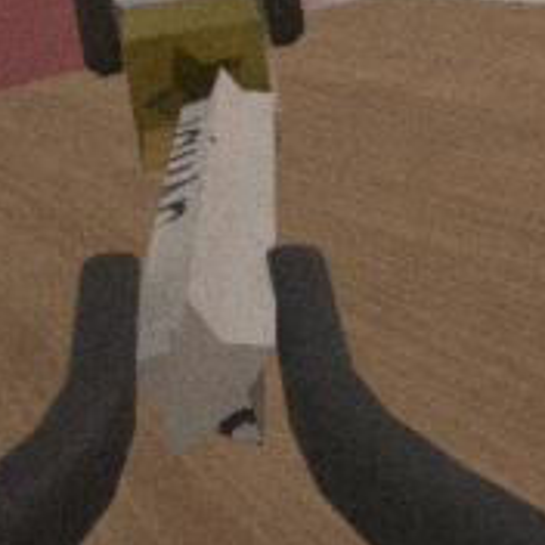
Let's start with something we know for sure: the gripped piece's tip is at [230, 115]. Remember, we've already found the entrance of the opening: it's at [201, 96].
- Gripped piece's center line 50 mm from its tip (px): [210, 311]
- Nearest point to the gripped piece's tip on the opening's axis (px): [202, 107]
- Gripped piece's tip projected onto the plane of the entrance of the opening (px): [229, 104]

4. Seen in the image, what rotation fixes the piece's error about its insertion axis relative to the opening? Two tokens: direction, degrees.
anticlockwise 16

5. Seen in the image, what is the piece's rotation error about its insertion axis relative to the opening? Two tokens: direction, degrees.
clockwise 16

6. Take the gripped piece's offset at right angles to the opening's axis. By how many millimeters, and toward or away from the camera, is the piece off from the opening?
2 mm away from the camera.

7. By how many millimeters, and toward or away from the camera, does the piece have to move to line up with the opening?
2 mm toward the camera.

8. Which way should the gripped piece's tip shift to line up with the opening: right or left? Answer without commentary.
Left

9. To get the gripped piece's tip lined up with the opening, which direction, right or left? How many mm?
Left, 4 mm

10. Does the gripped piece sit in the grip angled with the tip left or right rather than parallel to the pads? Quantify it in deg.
Right, 6°

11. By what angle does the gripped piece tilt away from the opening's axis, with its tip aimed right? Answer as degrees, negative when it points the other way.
5

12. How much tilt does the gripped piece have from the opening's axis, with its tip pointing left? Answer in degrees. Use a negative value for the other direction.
-5

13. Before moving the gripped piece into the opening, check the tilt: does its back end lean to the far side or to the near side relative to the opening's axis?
Near side

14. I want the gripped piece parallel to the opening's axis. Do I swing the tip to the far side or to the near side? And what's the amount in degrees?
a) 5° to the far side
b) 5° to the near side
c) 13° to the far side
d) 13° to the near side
b
